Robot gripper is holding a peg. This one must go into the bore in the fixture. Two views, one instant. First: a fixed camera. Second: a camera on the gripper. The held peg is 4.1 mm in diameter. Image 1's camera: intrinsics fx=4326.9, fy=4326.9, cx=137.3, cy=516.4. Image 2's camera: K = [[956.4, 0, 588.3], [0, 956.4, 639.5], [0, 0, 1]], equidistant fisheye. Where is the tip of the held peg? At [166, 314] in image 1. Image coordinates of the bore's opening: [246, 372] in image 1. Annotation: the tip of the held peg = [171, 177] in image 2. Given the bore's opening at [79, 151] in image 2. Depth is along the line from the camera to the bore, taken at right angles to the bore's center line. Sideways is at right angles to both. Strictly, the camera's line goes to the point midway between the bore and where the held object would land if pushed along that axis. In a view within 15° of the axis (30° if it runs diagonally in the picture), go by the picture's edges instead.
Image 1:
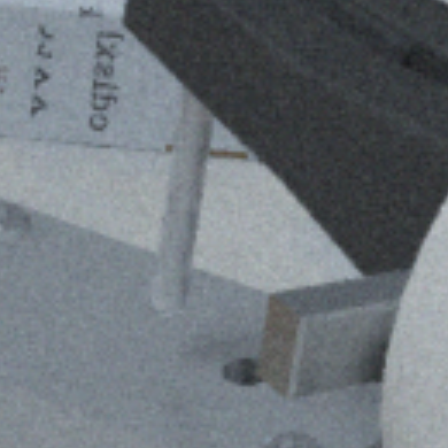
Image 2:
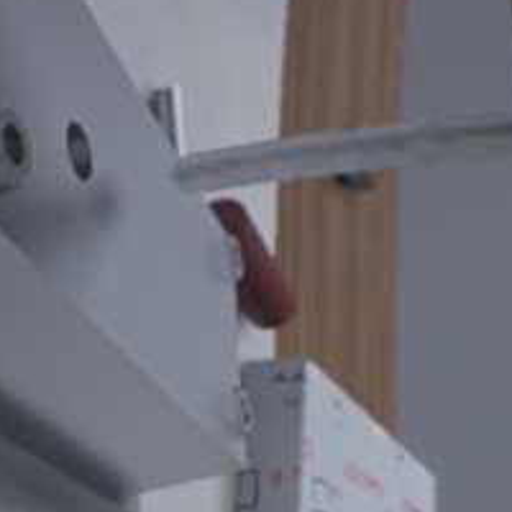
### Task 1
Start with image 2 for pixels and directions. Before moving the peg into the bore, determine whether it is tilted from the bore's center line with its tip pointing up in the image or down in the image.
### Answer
up
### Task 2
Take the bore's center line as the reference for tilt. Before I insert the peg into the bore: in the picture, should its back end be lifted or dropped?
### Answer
Lifted
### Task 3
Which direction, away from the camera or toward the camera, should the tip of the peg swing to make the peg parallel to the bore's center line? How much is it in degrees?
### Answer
toward, 8.9°
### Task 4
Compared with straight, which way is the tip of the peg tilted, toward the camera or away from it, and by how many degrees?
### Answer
Away from the camera, 8.9°
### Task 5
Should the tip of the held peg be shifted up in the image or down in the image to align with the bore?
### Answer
up
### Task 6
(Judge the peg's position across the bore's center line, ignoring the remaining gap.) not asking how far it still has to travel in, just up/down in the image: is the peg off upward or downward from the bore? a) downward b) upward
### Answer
a
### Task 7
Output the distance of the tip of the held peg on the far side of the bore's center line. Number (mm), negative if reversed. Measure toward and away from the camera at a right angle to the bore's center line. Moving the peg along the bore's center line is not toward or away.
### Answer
8.7
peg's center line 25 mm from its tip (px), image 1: [196, 115]
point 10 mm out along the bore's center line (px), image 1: [246, 297]
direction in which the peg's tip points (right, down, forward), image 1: [-0.13, 0.87, 0.48]
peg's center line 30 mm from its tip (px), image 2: [481, 137]
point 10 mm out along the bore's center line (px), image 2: [184, 119]
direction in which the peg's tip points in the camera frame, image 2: [-1.00, 0.02, 0.04]
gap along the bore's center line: 5.2 mm
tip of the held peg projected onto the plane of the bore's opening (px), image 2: [122, 192]
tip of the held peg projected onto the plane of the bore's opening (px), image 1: [167, 353]
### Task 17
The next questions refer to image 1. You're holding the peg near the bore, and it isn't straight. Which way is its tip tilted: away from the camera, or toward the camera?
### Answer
toward
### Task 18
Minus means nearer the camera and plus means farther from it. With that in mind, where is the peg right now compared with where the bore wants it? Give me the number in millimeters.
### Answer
+4.2 mm
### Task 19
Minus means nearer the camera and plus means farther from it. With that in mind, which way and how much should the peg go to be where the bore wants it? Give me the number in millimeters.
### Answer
-4.2 mm
